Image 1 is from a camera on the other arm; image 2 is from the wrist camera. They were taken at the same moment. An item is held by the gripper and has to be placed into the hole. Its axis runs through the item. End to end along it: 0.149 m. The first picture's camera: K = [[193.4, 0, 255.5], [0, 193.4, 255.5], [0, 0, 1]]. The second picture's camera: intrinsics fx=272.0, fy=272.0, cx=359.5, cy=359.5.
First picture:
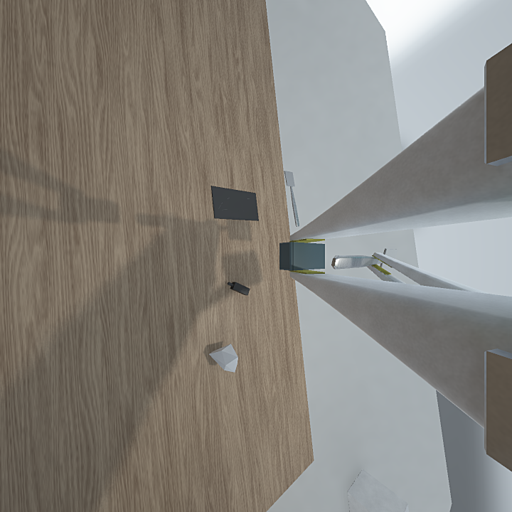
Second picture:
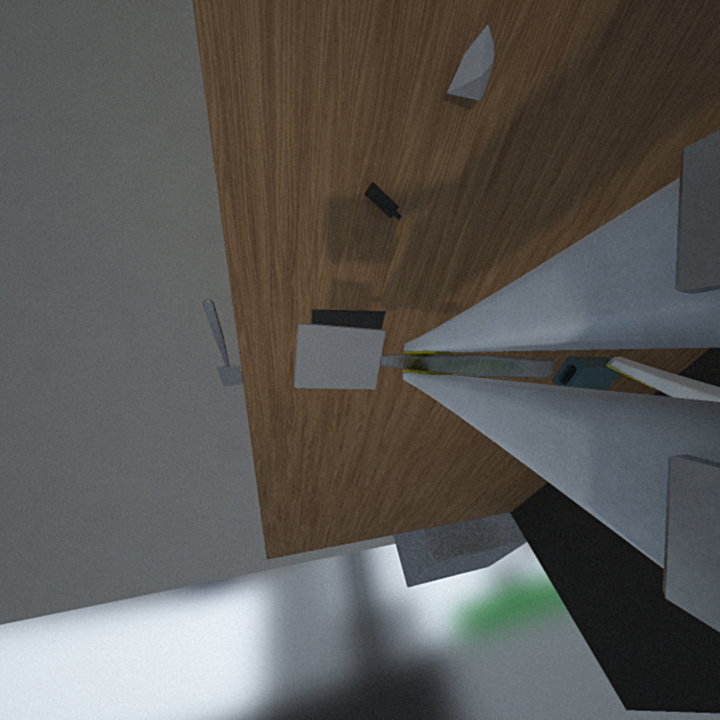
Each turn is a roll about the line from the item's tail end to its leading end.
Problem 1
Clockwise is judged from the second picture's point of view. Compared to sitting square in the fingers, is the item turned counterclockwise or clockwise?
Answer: clockwise
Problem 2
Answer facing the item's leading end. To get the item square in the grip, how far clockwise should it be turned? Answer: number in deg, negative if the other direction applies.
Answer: 20
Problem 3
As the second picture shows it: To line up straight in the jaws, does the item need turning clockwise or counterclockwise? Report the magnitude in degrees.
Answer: 20° counterclockwise
